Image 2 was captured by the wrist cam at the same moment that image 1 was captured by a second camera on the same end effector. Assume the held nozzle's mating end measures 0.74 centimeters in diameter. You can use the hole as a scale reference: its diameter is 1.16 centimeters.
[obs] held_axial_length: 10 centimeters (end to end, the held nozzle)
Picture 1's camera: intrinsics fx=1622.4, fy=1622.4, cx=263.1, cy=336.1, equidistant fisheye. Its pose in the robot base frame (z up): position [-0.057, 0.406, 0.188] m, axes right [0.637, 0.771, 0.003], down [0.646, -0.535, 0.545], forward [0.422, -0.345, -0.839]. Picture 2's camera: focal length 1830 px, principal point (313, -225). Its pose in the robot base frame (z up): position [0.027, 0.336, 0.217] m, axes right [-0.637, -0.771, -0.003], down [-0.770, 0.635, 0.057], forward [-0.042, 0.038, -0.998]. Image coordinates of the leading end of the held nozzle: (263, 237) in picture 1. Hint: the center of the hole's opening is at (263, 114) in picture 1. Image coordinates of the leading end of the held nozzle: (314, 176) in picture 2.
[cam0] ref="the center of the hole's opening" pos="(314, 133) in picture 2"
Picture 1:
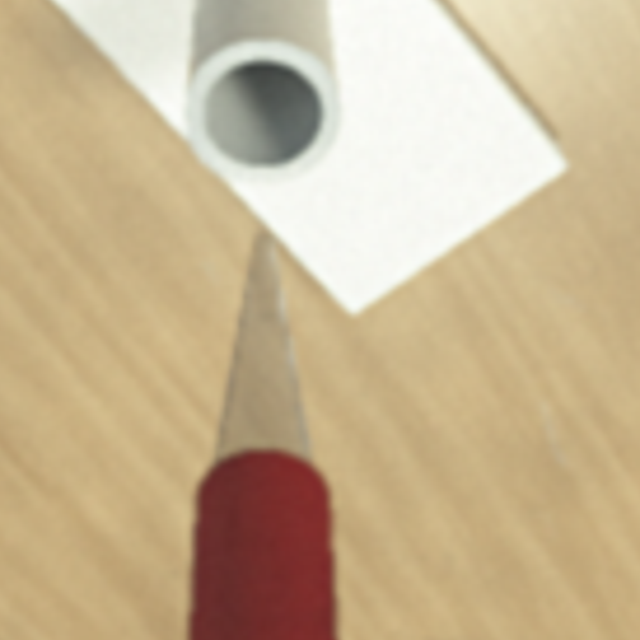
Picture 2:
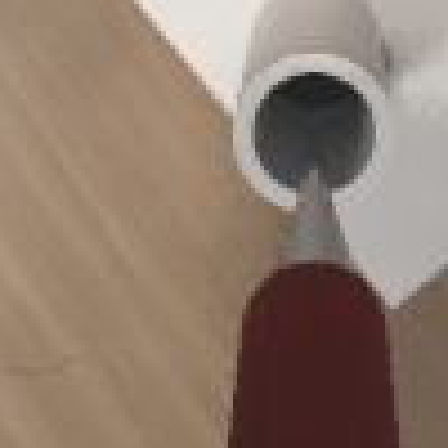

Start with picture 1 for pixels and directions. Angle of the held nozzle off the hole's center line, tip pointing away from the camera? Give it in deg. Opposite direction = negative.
0
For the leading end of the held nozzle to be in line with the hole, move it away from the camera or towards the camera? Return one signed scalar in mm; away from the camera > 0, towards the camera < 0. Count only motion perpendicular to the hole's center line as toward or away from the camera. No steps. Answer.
-2
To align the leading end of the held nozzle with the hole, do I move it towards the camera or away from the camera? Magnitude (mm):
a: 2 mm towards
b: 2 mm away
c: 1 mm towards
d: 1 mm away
a
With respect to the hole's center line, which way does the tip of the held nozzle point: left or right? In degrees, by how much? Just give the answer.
0°
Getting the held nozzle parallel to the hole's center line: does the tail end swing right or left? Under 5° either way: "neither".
neither
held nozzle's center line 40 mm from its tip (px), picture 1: (263, 546)
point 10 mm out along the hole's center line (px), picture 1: (263, 162)
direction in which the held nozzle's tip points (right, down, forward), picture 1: [0.00, -0.54, 0.84]
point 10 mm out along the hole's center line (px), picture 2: (313, 162)
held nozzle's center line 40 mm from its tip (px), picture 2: (314, 359)
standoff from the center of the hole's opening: 21 mm
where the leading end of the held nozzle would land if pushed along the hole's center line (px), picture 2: (314, 115)
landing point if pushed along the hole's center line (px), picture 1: (262, 130)
